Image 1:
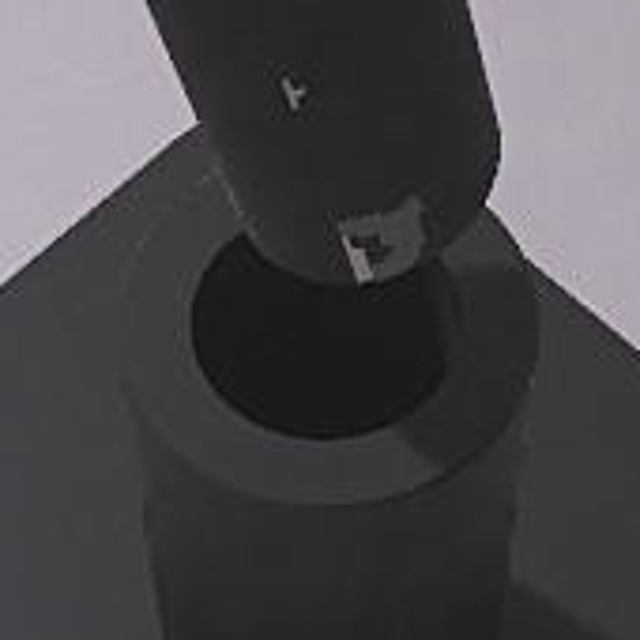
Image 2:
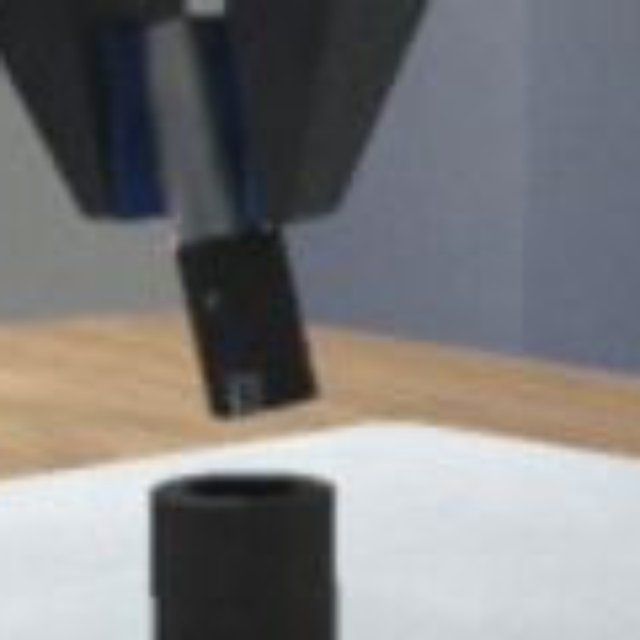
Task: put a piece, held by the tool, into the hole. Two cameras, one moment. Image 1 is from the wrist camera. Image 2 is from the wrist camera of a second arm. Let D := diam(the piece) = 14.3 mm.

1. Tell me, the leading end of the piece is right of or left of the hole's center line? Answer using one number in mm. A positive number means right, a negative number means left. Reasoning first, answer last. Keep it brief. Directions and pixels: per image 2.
Tip at (265, 410), hole at (242, 487)
Gap along the axis ≈ 9.8 mm
Pushed straight in, it lands at (266, 485)
Its miss has a component of 24.8 px right
Scale that way ≈ 7.75 px/mm
Offset = 24.8 / 7.75 = 3.2 mm
So: 3.2

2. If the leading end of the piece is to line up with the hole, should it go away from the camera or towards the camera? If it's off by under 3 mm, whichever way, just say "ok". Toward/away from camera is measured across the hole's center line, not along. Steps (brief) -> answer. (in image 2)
Image 2: tip at (265, 410), hole at (242, 487)
Image 1: tip at (367, 169), hole at (325, 320)
Let g be the gap along the axis, d the offset away from image 2's camera, and s the offset to the right in image 2
s ≈ 3.2 mm
In image 2 it looks 9.9 mm out along the axis: 0.98 g + 0.19 d = 9.9
In image 1 it looks 7.5 mm out along the axis: 0.56 g + 0.74 d + 0.38 s = 7.5
Solving: g = 9.9 mm, d = 1.0 mm
So: ok

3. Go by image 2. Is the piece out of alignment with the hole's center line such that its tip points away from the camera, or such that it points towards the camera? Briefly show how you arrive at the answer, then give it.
If it were straight, the piece would be seen about 81° from end-on
It's seen about 87° from end-on
Its tail end leans 87 - 81 = 6° away from the camera, so its tip points towards the camera
So: Towards

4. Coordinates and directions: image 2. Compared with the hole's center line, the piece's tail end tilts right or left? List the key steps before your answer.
Tip at (265, 410)
50 mm back along its center line: (181, 26)
If it were straight, that would be at (259, 12)
The difference has a component of 78.8 px left
At about 7.97 px/mm, that's 78.8 / 7.97 = 9.9 mm
Its tail end leans asin(9.9 / 50) = 11° that way, so its tip points right
So: Left

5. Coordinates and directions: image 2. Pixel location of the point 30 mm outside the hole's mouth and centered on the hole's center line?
(238, 254)

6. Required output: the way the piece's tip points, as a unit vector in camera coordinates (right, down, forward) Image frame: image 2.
[0.21, 0.98, 0.05]

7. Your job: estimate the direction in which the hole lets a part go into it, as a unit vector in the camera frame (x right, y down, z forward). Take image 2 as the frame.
[0.01, 0.99, 0.16]

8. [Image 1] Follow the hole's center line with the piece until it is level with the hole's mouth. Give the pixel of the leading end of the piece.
(366, 281)

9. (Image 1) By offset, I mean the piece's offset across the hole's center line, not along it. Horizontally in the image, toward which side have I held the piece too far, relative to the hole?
The right.
